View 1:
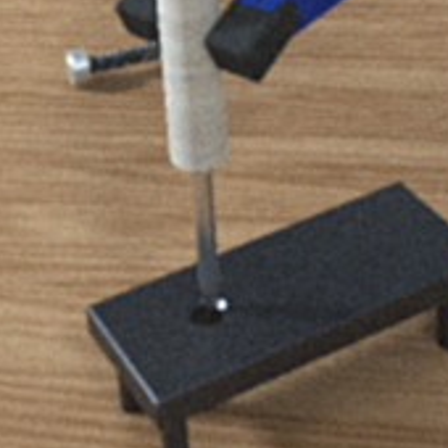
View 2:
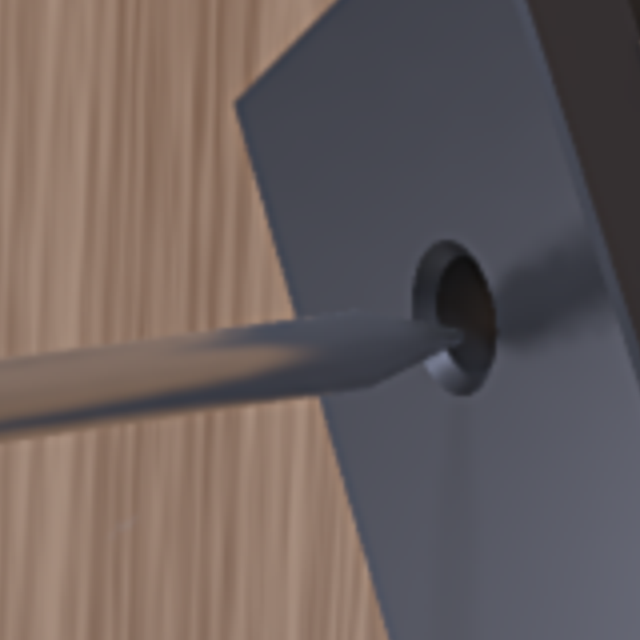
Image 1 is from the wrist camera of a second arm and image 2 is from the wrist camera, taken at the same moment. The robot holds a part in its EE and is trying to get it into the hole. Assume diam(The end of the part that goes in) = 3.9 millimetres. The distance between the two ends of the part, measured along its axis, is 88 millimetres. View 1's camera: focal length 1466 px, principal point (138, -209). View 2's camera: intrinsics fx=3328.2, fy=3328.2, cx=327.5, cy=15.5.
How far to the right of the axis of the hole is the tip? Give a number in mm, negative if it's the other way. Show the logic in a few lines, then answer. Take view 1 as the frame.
Tip at (211, 307), hole at (207, 311)
Gap along the axis ≈ 0.2 mm
Pushed straight in, it lands at (211, 307)
Its miss has a component of 4.2 px to the right
Scale that way ≈ 5.36 px/mm
Offset = 4.2 / 5.36 = 0.8 mm
=> 0.8
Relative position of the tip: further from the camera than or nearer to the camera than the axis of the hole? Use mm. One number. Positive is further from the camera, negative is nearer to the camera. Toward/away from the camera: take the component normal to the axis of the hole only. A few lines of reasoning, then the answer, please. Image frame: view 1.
View 1: tip at (211, 307), hole at (207, 311)
View 2: tip at (461, 335), hole at (453, 318)
Let g be the gap along the axis, d the offset away from view 1's camera, and s the offset to the right in view 1
s ≈ 0.8 mm
In view 1 it looks 0.7 mm out along the axis: 0.76 g + 0.65 d = 0.7
In view 2 it looks -0.2 mm out along the axis: 0.85 g - 0.52 d + 0.09 s = -0.2
Solving: g = 0.2 mm, d = 0.8 mm
=> 0.8
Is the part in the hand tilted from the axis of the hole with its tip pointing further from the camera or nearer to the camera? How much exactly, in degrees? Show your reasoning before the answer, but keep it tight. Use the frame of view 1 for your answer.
If it were straight, the part would be seen about 50° from end-on
It's seen about 50° from end-on
Its rear end leans 50 - 50 = 0°
=> 0°
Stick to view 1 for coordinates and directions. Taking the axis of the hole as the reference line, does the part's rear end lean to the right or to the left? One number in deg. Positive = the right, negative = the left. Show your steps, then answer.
Tip at (211, 307)
50 mm back along its center line: (193, 75)
If it were straight, that would be at (194, 76)
The difference has a component of 1.1 px to the left
At about 5.72 px/mm, that's 1.1 / 5.72 = 0.2 mm
Its rear end leans asin(0.2 / 50) = 0° that way
=> 0
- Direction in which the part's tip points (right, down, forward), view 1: [0.08, 0.93, 0.35]
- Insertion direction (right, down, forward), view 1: [0.07, 0.93, 0.35]
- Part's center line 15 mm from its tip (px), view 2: (195, 373)
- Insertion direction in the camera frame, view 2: [0.86, -0.07, 0.51]
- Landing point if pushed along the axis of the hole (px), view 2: (463, 335)
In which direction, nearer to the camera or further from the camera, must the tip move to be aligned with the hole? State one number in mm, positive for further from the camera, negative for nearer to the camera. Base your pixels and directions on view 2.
0.7
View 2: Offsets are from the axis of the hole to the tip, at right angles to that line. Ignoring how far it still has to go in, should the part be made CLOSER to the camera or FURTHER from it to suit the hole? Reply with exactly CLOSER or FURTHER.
FURTHER
